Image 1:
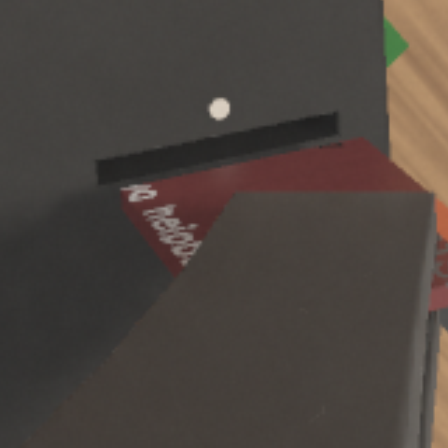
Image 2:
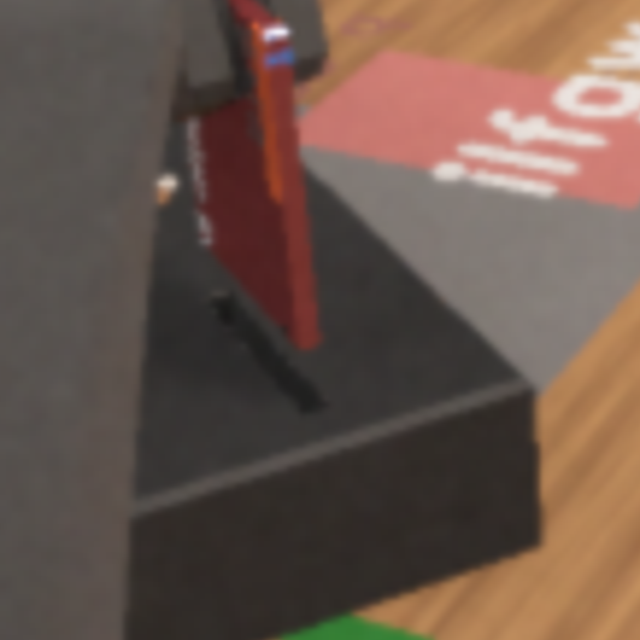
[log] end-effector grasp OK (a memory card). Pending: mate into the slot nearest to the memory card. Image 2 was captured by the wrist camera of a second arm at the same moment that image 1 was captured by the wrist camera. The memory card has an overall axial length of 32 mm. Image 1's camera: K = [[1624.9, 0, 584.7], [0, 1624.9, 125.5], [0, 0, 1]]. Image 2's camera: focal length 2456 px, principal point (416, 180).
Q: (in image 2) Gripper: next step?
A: It's lined up and straight, so slide it straight in.

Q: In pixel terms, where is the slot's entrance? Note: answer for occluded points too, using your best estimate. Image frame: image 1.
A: (222, 148)

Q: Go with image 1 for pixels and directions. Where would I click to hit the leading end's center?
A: (246, 171)

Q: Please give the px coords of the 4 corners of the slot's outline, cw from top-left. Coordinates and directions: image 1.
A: (96, 161), (337, 112), (339, 135), (99, 186)

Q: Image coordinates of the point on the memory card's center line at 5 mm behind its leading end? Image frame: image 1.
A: (264, 190)

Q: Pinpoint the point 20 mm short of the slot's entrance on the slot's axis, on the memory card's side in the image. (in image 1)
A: (298, 224)

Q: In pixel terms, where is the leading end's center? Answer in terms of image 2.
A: (258, 292)

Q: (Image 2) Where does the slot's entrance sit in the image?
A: (264, 349)

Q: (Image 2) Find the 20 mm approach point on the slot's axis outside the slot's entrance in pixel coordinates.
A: (244, 167)

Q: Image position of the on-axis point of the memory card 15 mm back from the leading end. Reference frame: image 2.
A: (242, 153)

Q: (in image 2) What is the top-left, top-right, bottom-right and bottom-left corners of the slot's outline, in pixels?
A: (205, 298), (228, 291), (328, 405), (303, 413)

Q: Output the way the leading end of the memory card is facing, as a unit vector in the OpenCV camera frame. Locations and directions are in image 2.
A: [0.07, 0.88, 0.47]

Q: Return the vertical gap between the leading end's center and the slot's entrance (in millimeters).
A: 6.5

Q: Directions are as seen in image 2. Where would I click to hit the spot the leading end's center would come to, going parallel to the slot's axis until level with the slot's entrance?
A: (264, 350)

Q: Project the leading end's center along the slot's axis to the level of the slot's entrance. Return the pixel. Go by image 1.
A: (223, 148)
